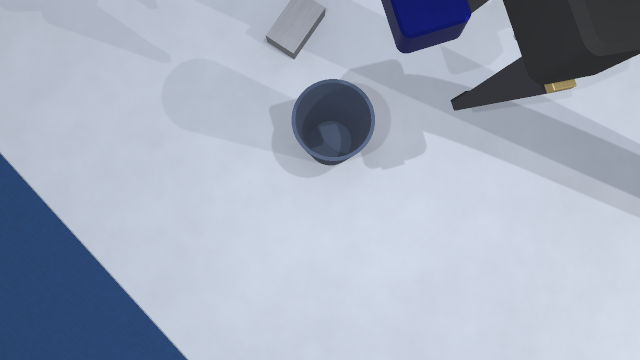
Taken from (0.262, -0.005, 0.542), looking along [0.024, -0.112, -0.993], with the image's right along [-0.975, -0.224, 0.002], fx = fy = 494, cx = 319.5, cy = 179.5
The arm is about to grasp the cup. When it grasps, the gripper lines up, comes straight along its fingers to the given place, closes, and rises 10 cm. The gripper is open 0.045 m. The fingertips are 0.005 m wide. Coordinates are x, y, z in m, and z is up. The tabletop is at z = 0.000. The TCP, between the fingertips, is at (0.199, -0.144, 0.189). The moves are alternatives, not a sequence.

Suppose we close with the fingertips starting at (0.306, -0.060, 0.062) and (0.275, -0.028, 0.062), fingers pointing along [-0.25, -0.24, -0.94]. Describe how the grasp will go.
The fingers miss it, and close on air.

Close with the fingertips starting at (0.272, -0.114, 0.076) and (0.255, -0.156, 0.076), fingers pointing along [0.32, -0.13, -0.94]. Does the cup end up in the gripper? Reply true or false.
true
